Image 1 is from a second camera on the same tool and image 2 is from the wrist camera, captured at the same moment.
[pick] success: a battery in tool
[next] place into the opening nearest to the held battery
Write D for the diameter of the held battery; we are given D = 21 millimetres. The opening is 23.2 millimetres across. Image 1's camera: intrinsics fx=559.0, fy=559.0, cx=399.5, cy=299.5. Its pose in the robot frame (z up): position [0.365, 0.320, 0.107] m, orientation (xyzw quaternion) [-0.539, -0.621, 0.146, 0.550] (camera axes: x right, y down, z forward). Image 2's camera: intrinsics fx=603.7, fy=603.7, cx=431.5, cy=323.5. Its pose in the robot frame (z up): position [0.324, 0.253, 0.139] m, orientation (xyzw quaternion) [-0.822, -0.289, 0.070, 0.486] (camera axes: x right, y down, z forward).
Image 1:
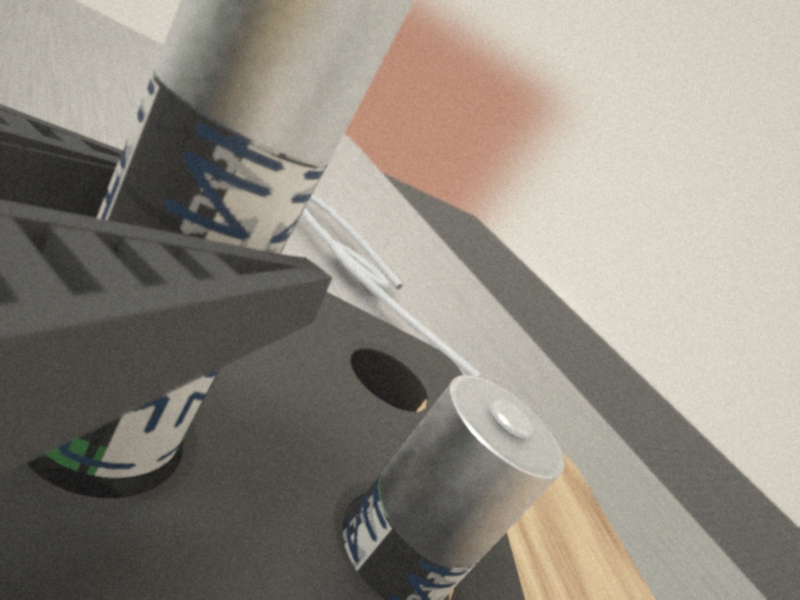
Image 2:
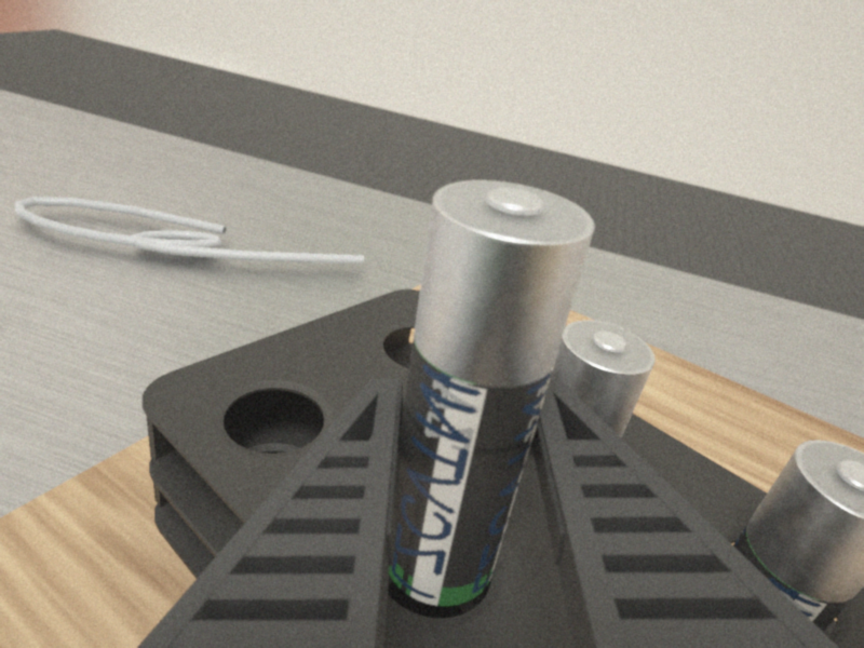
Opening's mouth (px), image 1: (107, 429)
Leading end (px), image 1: (108, 421)
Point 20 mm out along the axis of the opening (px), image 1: (158, 326)
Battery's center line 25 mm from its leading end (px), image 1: (171, 282)
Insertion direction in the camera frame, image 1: [-0.53, 0.77, 0.35]
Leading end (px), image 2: (438, 555)
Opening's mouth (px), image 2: (434, 559)
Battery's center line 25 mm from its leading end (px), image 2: (459, 460)
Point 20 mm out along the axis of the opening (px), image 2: (453, 486)
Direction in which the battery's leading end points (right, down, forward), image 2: [-0.13, 0.84, 0.52]
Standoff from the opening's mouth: 2.2 mm
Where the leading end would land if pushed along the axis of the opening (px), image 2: (436, 563)
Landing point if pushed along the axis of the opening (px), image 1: (102, 432)
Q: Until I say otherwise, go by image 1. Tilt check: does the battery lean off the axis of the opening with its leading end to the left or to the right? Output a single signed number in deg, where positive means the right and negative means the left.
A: 1
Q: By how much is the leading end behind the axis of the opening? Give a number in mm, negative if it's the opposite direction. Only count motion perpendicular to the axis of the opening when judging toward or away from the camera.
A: -0.8
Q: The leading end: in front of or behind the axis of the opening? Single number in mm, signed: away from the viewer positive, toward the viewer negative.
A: -0.8
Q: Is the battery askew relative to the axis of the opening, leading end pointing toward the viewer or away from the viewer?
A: Toward
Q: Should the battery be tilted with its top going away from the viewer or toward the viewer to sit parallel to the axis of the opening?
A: Toward
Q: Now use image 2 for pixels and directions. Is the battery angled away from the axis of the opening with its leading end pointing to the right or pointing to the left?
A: Right
